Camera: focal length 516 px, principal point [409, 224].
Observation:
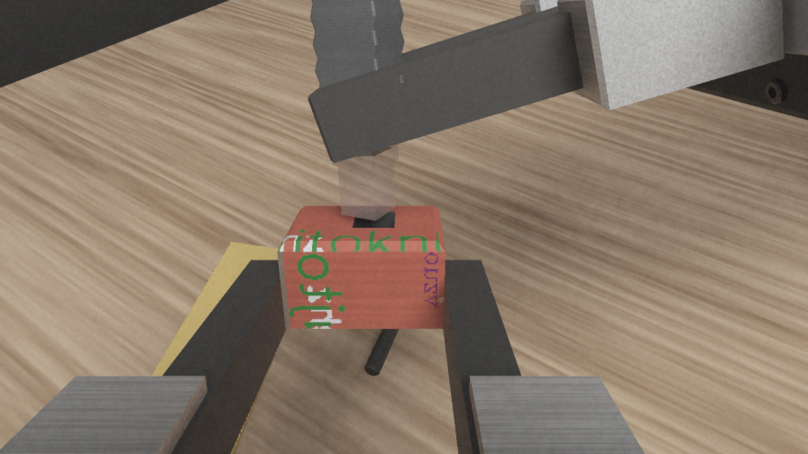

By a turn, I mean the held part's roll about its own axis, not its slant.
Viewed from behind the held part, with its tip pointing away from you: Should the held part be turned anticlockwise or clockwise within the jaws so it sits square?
anticlockwise

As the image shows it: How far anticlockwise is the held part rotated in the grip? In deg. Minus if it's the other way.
-27

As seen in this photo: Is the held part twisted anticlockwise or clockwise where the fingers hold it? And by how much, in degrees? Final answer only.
clockwise, 27 deg

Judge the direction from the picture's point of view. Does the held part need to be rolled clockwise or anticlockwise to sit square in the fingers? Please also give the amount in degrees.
anticlockwise, 27 deg
